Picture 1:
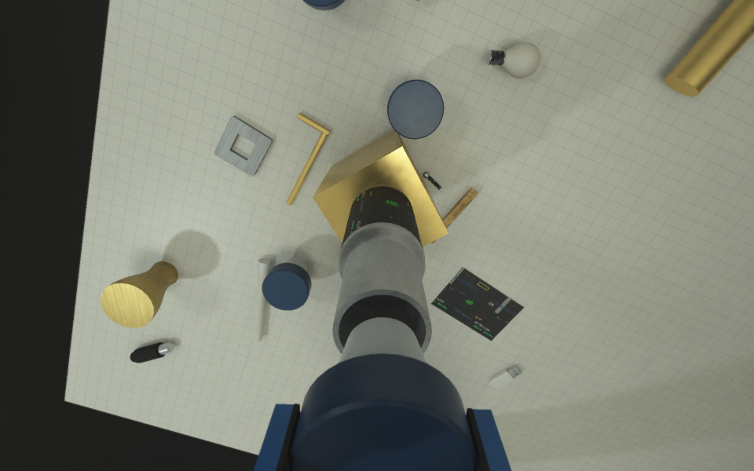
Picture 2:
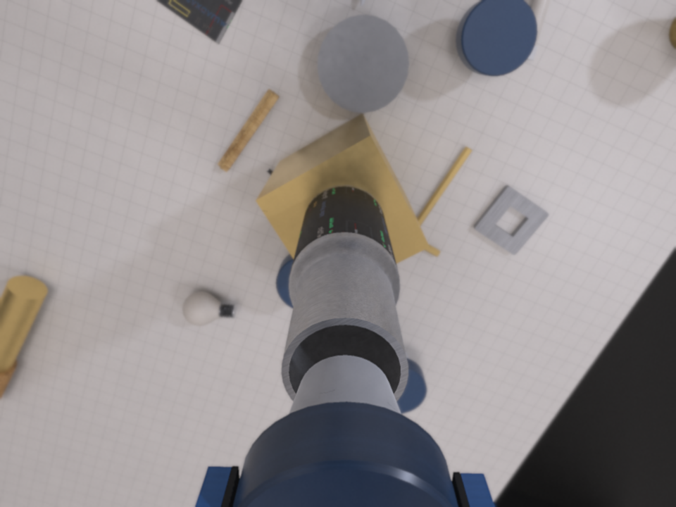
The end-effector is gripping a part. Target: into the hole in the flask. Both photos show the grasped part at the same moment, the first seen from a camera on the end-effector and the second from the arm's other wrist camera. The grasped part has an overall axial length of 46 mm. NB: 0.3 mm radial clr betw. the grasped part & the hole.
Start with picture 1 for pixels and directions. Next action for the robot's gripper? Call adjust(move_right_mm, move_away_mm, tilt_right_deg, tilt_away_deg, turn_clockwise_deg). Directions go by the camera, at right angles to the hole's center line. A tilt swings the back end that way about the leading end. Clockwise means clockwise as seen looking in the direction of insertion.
adjust(0.0, 0.3, 0, 0, 0)
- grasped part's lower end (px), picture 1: (382, 347)
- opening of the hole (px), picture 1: (382, 332)
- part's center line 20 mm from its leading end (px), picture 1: (382, 390)
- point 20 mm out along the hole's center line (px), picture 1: (382, 370)
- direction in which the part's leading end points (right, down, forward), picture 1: [0.01, -0.38, 0.93]
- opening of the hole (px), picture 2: (344, 373)
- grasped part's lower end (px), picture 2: (344, 394)
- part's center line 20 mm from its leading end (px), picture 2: (345, 449)
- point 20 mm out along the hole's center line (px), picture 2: (344, 422)
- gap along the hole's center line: 8.8 mm
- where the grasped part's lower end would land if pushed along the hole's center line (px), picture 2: (344, 374)
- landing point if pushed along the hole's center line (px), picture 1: (382, 332)
